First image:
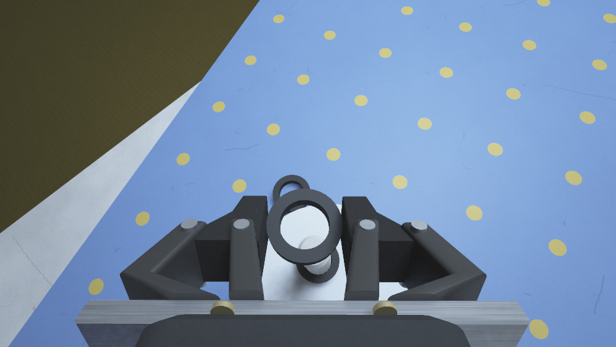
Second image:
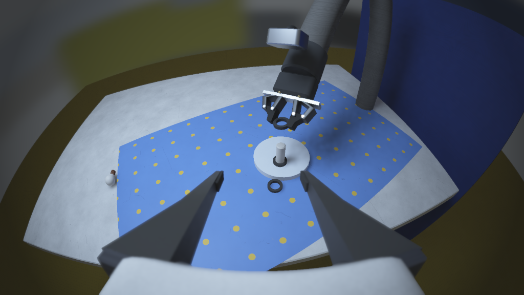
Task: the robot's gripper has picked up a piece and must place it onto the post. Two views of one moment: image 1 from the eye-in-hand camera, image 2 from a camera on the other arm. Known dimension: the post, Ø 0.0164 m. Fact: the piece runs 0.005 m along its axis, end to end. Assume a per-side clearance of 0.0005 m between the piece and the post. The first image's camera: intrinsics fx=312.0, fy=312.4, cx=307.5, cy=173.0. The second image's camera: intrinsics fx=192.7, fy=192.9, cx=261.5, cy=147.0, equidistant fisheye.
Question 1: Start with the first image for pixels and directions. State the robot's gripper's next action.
Tilt the piece's top 5.2° left and 3.6° toward the bottom of the picture, pivoting on its leading end. Move the piece 2.3 mm toward the bottom of the picture. Then guide it straight on.
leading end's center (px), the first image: (304, 227)
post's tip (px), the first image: (313, 251)
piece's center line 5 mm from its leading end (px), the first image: (304, 224)
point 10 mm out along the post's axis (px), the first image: (312, 248)
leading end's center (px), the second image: (281, 124)
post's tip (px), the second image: (281, 145)
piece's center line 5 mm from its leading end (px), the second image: (281, 122)
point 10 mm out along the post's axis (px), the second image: (281, 140)
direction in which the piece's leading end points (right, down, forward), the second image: [0.13, 0.72, 0.69]
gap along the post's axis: 44.8 mm
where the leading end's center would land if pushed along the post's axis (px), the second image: (280, 145)
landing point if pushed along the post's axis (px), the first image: (312, 246)
